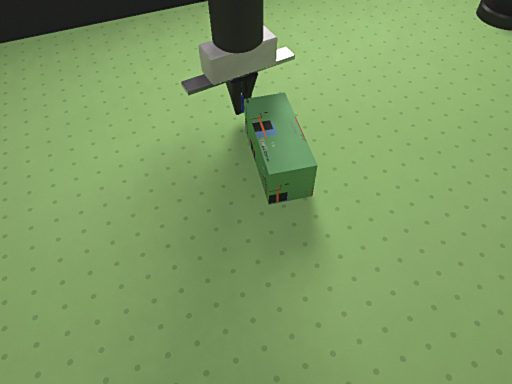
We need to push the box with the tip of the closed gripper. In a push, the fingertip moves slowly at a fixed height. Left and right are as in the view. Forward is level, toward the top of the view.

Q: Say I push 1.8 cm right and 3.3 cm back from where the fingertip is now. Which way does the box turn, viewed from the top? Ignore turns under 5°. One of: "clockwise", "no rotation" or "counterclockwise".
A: no rotation
